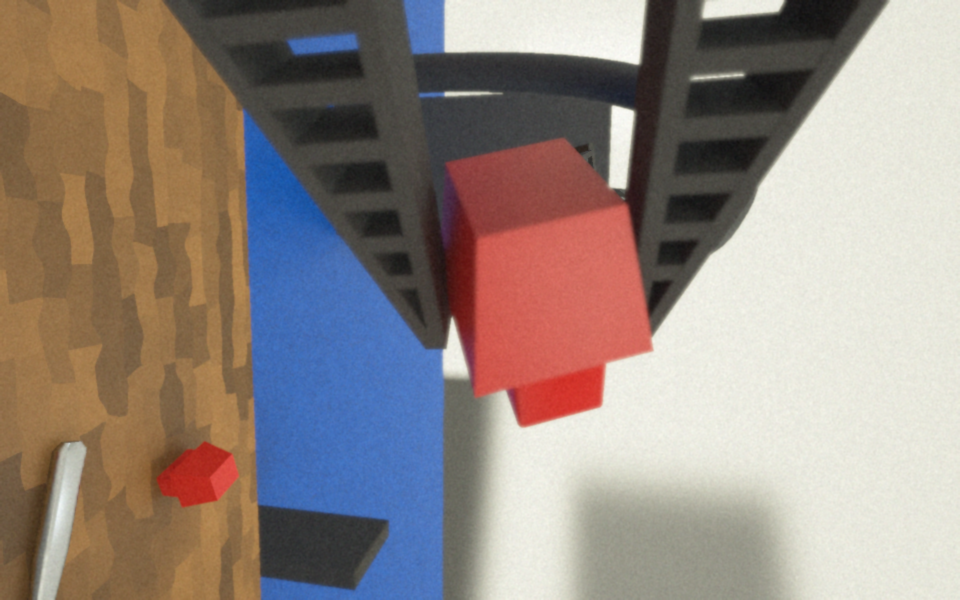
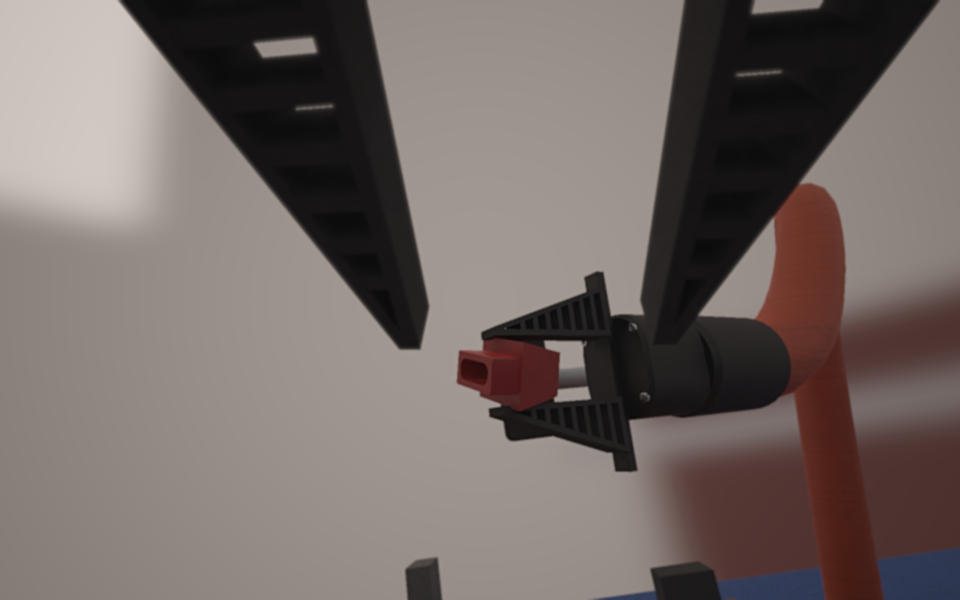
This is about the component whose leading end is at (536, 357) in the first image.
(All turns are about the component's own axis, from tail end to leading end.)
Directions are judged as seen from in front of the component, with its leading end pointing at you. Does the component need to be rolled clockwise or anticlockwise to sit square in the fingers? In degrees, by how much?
17° anticlockwise
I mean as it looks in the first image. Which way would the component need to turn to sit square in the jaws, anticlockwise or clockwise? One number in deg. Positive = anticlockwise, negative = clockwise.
-17
